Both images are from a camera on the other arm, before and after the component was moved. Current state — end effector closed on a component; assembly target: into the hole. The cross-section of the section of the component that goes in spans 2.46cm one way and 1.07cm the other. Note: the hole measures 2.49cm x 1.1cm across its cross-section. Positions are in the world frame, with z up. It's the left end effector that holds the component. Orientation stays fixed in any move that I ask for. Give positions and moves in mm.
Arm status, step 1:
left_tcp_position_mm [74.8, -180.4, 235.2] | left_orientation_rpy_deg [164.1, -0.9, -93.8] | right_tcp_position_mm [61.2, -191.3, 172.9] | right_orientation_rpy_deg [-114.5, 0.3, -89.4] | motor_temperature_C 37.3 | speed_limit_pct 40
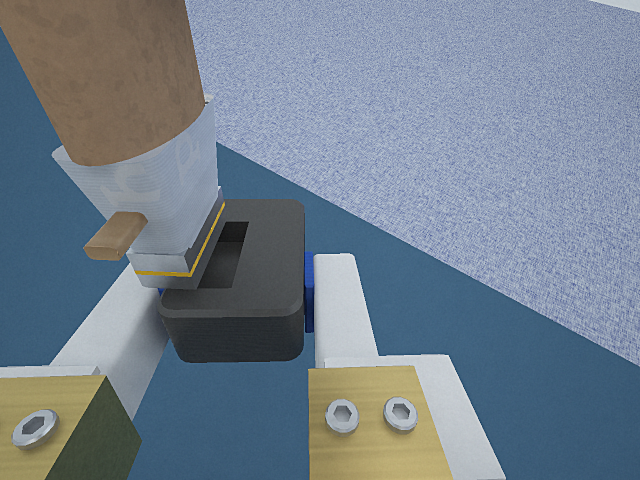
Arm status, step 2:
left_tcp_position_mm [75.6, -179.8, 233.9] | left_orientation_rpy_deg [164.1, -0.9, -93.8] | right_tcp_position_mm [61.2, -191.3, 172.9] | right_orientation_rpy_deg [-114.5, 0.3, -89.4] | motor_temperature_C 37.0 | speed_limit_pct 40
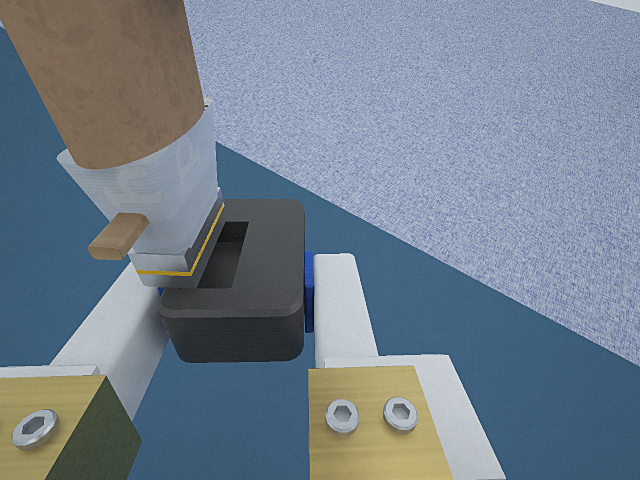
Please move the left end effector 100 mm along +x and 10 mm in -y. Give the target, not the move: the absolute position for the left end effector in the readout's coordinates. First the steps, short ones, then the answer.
Now at [75.6, -179.8, 233.9]
Move by [100.0, -10.0, 0.0]
x: 75.6 + 100.0 = 175.6
y: -179.8 - 10.0 = -189.8
z: 233.9 + 0.0 = 233.9
So: [175.6, -189.8, 233.9]
